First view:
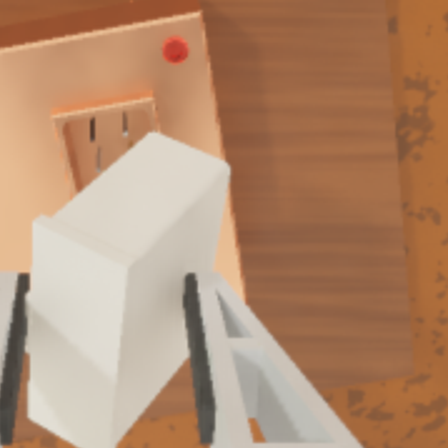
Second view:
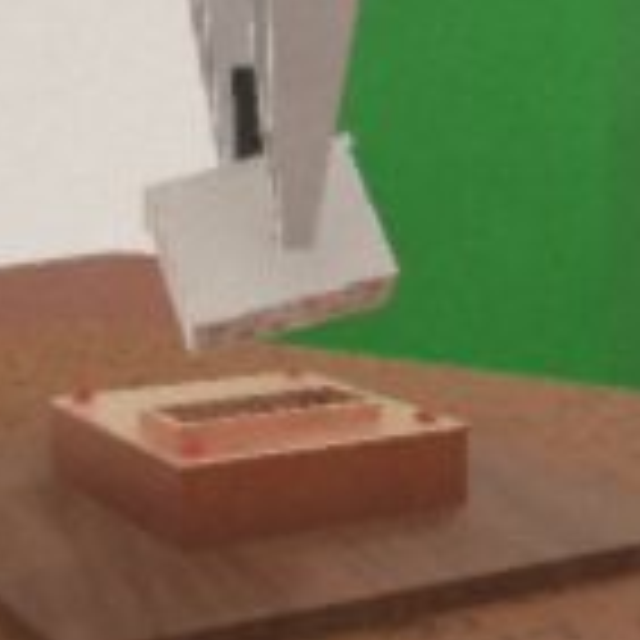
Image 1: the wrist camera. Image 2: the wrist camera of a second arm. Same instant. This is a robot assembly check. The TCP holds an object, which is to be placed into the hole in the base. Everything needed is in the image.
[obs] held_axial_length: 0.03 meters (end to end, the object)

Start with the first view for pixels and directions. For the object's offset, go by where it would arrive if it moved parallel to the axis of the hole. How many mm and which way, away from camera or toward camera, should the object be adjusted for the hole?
3.2 mm away from the camera.

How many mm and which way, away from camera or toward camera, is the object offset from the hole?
3.2 mm toward the camera.

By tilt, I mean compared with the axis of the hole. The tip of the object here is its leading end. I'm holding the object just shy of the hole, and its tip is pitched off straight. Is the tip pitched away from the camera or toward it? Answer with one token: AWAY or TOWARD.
TOWARD

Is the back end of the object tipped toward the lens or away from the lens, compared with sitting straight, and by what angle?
Away from the lens, 7°

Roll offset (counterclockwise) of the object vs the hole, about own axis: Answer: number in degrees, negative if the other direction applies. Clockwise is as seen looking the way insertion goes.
-19

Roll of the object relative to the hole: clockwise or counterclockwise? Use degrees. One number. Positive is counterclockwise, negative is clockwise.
-19

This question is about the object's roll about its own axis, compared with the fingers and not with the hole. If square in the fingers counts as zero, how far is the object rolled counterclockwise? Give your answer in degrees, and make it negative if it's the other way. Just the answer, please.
-4

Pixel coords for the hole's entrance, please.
(124, 215)

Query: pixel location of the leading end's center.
(176, 242)

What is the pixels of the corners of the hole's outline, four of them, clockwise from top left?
(60, 122), (146, 106), (183, 300), (104, 314)

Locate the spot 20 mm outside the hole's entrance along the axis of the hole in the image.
(126, 270)

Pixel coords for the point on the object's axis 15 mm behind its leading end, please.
(127, 294)

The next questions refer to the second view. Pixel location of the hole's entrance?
(260, 403)

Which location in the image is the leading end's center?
(294, 315)

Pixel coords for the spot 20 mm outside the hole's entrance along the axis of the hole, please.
(259, 298)

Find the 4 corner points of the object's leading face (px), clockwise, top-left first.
(194, 328), (399, 271), (387, 303), (191, 358)

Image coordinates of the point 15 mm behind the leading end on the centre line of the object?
(267, 244)

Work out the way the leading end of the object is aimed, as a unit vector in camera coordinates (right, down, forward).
[0.32, 0.87, -0.37]

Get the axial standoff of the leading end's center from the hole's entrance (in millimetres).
17.8

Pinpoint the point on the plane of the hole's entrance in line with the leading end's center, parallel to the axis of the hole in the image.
(294, 410)

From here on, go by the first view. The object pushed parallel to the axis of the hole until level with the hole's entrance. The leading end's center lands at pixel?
(170, 195)

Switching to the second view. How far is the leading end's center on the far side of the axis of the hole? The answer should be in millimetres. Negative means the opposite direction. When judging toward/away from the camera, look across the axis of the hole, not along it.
-6.6

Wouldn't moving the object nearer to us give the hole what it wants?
No
